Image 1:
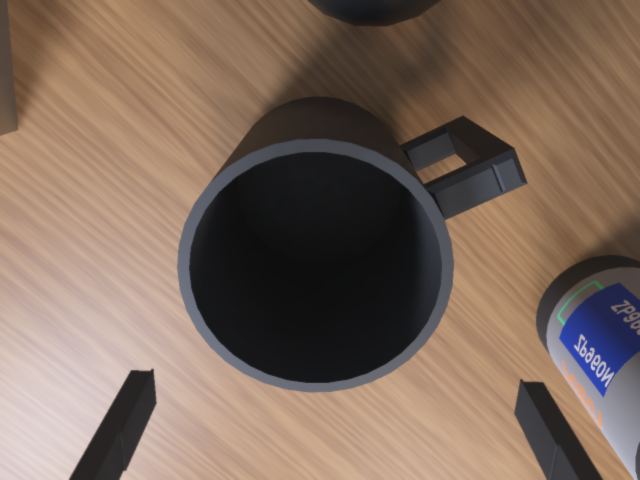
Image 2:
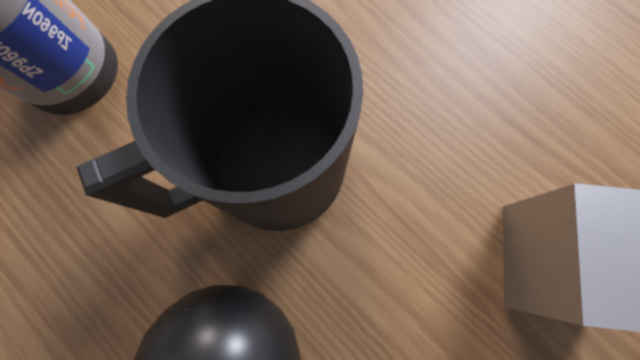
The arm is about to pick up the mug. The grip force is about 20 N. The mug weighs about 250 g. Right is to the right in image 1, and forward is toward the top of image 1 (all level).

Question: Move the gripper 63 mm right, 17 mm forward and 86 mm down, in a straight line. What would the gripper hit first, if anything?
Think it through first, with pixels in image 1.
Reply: Path of the gripper's tip: (336, 391) to (487, 227)
Height above the table: 122 mm to 36 mm
After 28 mm, a finger hits the mug at (226, 346).
Answer: The mug

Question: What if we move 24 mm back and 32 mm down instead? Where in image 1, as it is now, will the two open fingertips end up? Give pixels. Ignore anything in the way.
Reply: (189, 389) and (478, 397)

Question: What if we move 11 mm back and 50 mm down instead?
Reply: (197, 328) and (469, 336)

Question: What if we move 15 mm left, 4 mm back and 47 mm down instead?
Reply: (151, 317) and (430, 325)
